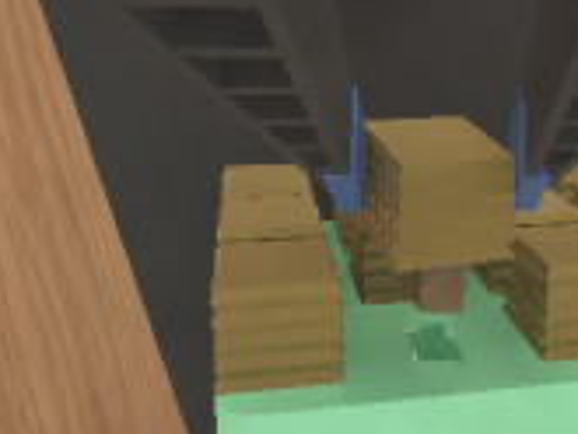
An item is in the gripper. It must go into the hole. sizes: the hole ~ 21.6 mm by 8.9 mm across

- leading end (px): (427, 294)
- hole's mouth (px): (431, 341)
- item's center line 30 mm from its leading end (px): (434, 163)
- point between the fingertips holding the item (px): (438, 171)
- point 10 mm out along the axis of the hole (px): (432, 299)
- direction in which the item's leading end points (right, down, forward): [-0.07, 0.94, 0.34]
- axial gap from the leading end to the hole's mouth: 12 mm
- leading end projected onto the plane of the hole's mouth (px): (427, 346)
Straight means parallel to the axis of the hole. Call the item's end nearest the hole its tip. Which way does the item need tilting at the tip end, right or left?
Right
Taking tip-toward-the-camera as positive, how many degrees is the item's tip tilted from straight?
-7 degrees
